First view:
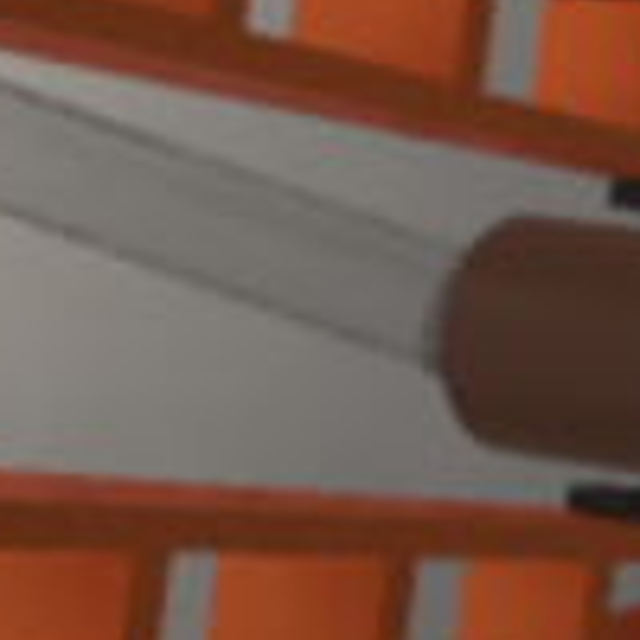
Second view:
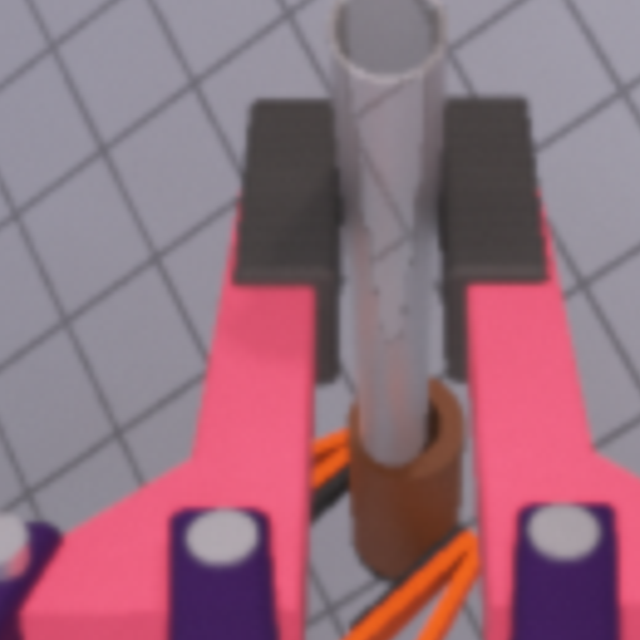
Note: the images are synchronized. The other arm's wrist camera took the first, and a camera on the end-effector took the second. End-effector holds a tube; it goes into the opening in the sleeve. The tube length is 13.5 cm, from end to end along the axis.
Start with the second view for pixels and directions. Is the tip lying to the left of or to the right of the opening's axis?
left
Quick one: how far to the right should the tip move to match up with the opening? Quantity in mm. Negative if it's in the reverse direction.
1.7
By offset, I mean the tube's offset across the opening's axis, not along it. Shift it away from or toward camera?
Away
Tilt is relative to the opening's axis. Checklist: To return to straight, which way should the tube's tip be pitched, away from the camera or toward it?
The tip should be pitched 16° toward the camera.
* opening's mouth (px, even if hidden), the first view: [521, 334]
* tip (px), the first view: [459, 315]
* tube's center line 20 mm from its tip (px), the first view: [202, 220]
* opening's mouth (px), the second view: [405, 424]
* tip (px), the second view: [393, 432]
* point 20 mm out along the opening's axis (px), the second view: [405, 347]
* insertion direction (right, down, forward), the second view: [-0.01, 0.69, 0.73]
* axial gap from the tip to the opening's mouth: 2.7 mm
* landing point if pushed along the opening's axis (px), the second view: [393, 442]
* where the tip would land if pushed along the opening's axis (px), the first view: [492, 319]
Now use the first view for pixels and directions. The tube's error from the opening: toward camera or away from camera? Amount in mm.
Toward camera, 3.1 mm.
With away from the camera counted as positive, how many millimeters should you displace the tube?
3.1 mm
